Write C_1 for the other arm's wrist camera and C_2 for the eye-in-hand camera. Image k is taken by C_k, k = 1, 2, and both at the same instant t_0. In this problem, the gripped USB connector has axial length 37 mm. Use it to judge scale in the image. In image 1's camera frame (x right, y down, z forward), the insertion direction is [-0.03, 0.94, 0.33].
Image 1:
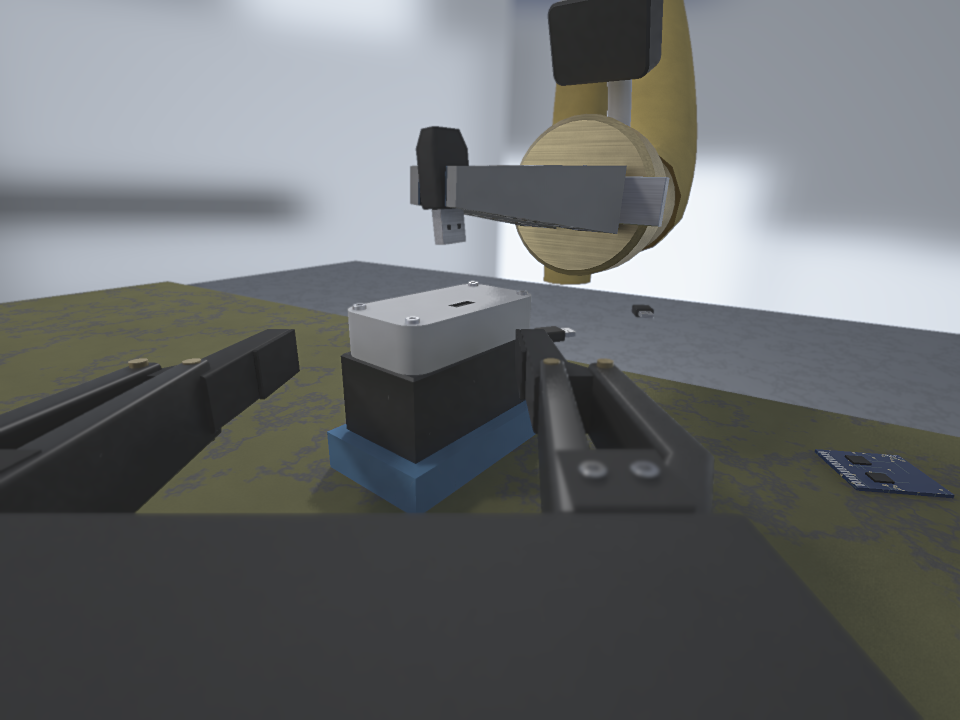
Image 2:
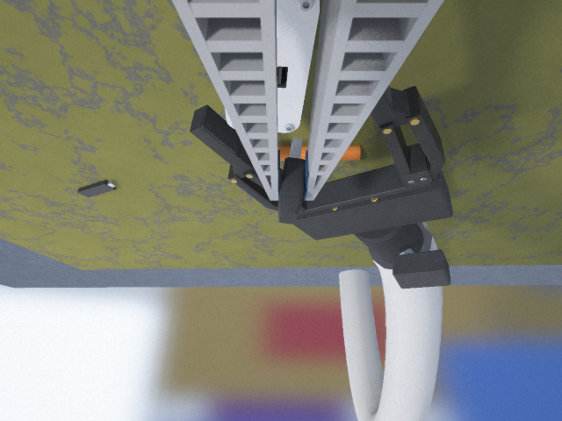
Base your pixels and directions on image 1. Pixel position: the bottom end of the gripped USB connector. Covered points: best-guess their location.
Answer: (450, 243)
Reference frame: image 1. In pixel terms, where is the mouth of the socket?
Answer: (462, 304)
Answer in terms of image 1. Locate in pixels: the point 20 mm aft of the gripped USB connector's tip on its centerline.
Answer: (445, 184)
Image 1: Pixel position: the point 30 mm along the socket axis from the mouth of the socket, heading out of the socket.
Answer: (463, 228)
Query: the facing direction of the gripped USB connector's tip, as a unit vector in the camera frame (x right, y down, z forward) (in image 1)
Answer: [0.07, 0.95, 0.31]
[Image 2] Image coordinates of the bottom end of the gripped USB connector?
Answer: (296, 145)
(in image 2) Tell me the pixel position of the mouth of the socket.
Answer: (281, 77)
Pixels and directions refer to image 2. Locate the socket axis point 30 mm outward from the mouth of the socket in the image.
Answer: (281, 129)
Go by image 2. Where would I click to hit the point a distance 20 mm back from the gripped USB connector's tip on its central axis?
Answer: (292, 182)
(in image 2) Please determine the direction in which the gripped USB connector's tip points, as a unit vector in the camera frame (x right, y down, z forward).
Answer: [0.11, -0.92, 0.39]
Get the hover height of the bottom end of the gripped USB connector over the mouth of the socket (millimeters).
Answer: 26.1
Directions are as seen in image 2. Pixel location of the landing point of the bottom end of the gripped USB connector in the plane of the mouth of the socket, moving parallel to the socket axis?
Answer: (295, 103)
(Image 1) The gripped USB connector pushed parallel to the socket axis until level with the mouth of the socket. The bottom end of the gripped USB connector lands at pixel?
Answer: (450, 314)
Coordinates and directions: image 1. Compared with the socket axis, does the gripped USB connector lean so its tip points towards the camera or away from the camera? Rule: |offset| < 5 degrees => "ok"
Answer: ok
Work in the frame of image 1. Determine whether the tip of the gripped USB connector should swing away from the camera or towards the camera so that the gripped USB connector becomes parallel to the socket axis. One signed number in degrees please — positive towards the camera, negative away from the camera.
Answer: -2
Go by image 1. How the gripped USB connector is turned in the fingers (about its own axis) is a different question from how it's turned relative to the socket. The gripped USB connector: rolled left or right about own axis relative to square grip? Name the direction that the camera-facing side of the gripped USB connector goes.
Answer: Left
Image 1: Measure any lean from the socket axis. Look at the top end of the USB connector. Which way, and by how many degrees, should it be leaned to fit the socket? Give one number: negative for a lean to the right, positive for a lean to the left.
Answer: -6°
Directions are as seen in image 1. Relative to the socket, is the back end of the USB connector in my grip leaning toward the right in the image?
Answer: No
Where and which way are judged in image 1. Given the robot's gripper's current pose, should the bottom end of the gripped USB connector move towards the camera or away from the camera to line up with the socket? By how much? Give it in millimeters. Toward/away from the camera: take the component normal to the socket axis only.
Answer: 17.4 mm away
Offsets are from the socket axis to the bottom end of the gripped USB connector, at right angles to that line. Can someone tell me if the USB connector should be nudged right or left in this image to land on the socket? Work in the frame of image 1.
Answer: It should be nudged right.
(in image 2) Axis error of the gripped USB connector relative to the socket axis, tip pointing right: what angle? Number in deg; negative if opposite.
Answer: 6
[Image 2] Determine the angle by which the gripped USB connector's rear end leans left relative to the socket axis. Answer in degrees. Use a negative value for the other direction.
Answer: 6
